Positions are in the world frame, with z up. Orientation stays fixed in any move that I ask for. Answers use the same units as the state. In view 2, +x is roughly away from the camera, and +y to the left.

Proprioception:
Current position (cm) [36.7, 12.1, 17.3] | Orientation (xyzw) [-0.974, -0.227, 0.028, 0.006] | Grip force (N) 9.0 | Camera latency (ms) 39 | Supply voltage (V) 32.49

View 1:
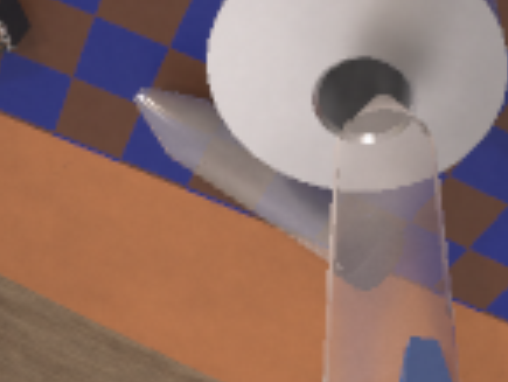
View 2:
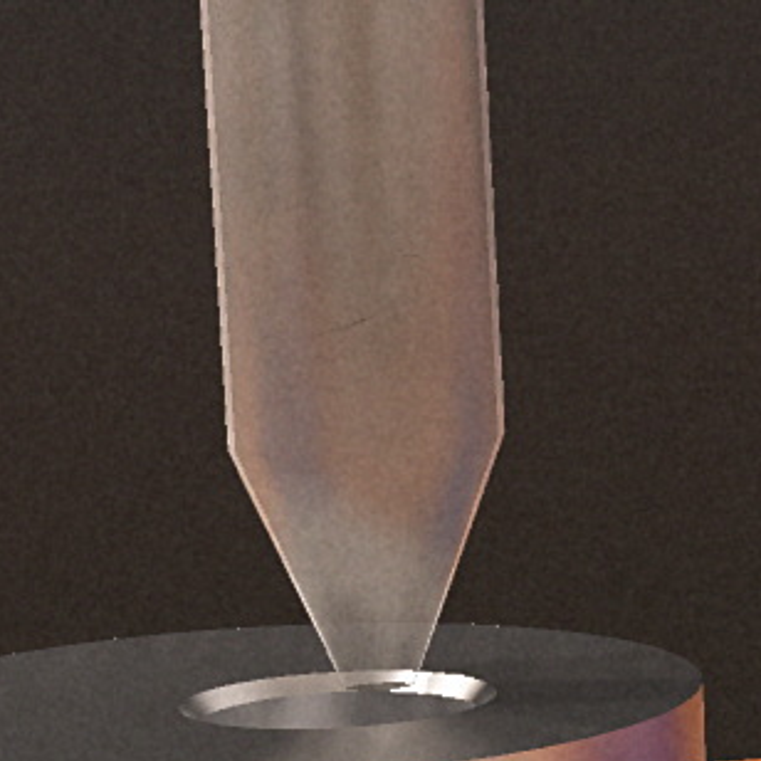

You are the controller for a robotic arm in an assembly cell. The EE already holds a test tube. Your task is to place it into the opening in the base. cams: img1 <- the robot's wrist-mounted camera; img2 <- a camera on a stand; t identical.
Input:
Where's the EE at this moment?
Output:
[36.7, 12.1, 17.3]
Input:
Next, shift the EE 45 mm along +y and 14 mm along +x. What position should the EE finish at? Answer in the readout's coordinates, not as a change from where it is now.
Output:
[38.1, 16.6, 17.3]
